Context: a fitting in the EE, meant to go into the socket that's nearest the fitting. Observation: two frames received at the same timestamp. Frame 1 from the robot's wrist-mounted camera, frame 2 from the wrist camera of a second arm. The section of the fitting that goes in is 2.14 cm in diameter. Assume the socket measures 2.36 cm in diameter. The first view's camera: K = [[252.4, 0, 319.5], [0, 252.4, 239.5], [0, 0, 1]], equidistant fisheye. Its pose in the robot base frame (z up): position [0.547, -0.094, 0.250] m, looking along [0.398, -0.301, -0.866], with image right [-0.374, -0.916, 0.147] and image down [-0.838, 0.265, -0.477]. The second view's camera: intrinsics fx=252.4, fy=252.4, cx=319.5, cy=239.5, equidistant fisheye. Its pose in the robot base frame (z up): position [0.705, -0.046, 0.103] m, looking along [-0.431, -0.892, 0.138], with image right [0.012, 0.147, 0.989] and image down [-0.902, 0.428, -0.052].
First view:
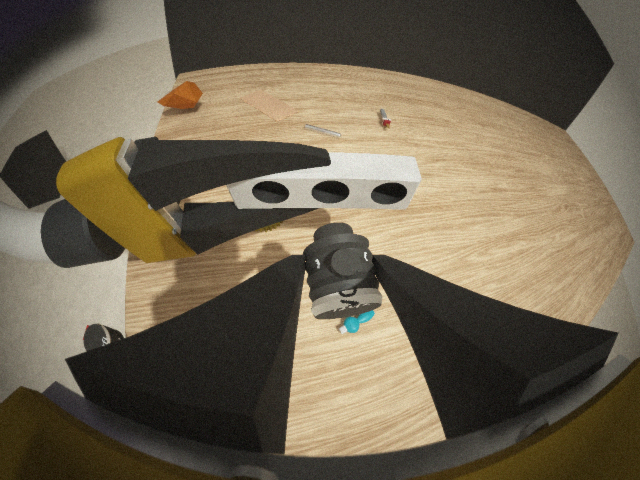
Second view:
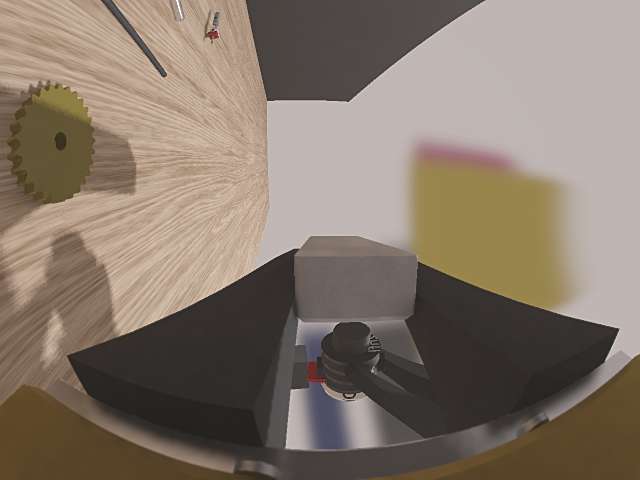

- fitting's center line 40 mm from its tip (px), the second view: (348, 380)
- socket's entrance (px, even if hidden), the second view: (343, 277)

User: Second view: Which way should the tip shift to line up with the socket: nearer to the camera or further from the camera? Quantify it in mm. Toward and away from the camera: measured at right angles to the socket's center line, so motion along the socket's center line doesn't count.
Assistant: nearer, 1.0 mm

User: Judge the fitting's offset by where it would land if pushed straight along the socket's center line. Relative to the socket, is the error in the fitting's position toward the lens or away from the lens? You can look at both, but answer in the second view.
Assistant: Away from the lens

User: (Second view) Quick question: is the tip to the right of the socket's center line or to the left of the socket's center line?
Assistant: right

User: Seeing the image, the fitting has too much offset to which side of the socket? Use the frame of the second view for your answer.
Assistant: The right
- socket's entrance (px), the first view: (330, 192)
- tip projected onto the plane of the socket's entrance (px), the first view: (331, 187)
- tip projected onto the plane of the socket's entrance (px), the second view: (353, 276)
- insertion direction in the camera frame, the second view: [0.00, -1.00, -0.06]
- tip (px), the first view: (332, 232)

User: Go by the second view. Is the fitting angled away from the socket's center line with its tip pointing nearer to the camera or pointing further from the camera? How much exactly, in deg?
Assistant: nearer, 9°

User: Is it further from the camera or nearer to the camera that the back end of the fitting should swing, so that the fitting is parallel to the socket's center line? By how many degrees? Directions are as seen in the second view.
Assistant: nearer, 9°
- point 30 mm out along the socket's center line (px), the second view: (342, 329)
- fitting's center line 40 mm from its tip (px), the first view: (347, 305)
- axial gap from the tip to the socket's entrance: 30.6 mm
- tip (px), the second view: (351, 329)

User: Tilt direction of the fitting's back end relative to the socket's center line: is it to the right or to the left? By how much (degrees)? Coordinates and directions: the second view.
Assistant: left, 1°
